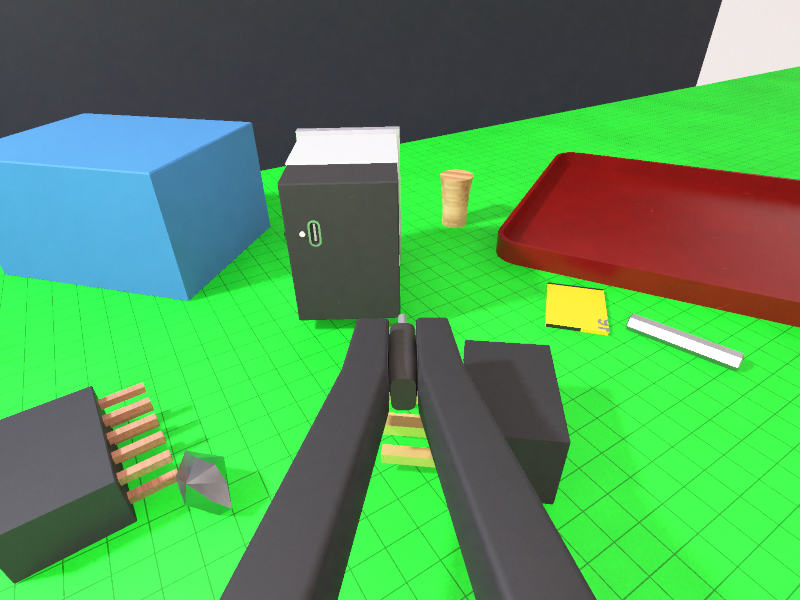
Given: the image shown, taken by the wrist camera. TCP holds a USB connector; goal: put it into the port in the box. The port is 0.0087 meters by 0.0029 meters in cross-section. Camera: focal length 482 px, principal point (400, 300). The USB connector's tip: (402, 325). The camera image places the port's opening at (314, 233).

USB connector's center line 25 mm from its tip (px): (403, 381)
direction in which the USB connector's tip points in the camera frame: [0.00, -0.52, 0.85]
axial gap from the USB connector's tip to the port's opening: 41 mm
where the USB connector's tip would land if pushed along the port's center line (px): (398, 256)
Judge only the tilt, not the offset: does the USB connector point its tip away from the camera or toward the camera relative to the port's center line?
away
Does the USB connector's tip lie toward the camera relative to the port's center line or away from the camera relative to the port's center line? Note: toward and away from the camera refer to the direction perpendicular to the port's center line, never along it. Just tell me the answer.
away
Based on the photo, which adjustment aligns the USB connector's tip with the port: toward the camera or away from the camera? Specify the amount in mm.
toward, 6 mm
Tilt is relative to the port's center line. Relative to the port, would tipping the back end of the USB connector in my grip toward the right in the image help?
Yes
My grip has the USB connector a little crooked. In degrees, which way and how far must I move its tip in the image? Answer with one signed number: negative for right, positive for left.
2°
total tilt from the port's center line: 3°
